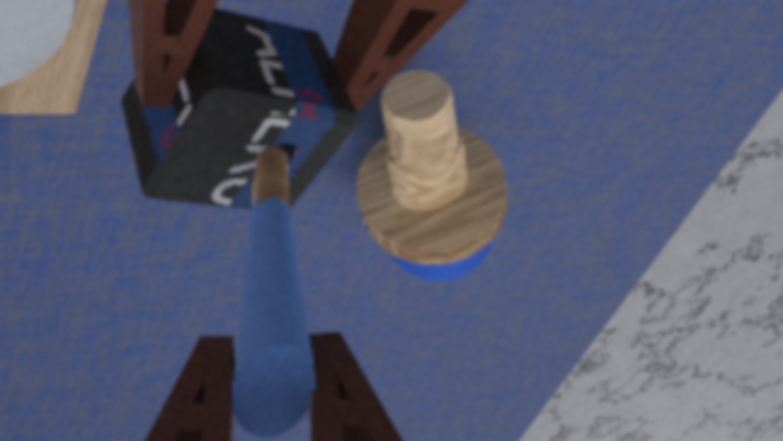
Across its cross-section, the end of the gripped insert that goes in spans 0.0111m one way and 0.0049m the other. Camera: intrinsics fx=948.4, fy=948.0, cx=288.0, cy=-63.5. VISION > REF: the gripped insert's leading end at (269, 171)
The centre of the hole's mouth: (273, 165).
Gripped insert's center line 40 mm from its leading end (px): (273, 390)
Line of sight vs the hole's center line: 55°
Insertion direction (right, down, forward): [-0.30, -0.60, 0.74]
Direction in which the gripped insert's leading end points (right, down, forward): [-0.03, -0.47, 0.88]
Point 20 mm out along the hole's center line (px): (310, 266)
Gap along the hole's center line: 0.0047 m
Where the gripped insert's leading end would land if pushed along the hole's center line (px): (261, 149)
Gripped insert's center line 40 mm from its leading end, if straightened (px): (356, 409)

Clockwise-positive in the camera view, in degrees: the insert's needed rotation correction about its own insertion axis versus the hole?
20°

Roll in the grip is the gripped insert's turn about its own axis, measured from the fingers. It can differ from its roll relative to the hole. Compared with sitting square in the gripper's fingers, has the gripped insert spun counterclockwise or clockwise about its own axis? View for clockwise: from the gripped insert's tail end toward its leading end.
Clockwise

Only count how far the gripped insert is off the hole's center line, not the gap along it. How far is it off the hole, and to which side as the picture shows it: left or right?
1.0 mm to the left

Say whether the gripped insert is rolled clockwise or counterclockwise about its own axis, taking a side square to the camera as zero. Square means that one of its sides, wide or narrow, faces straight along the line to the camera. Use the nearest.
Clockwise

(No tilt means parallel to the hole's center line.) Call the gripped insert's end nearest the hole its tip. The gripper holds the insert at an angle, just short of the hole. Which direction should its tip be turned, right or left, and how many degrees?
Left, 13 degrees

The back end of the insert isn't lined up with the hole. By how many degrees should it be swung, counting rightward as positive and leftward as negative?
+13°

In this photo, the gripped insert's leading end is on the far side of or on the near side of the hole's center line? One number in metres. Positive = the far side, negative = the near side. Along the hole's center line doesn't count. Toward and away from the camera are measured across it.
-0.0055

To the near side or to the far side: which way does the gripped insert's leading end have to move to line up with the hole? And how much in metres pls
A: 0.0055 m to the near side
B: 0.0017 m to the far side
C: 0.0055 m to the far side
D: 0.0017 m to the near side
C

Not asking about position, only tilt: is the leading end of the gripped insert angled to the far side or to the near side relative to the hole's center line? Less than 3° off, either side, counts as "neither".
Far side
